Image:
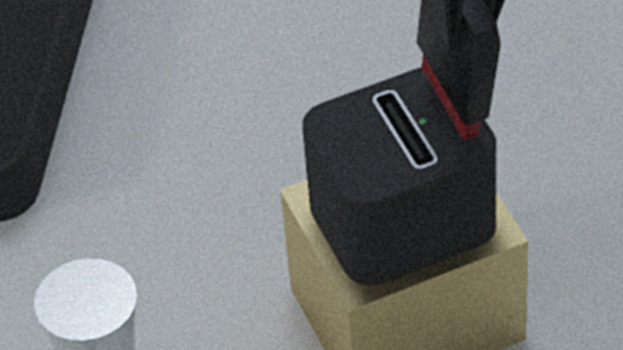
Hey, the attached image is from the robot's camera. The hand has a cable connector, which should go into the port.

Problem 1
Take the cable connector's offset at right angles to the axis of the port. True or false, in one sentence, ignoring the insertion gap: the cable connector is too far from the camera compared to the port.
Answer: True, it is too far from the camera.

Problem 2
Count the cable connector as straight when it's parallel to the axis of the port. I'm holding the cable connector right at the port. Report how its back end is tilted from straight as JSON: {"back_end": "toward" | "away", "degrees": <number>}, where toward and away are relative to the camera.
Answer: {"back_end": "toward", "degrees": 8}

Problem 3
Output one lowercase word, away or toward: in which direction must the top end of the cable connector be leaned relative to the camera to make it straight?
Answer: away

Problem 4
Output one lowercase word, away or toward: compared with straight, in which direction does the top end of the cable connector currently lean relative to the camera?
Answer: toward

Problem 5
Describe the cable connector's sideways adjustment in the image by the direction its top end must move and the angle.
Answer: Left, 5°

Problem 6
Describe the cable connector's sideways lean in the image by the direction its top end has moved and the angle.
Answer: Right, 5°

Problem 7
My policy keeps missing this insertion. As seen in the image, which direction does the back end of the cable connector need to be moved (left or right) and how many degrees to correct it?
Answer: Left, 5 degrees

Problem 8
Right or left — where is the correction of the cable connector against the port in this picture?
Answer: Left

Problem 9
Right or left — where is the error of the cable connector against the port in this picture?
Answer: Right

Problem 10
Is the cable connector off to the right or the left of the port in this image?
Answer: The right
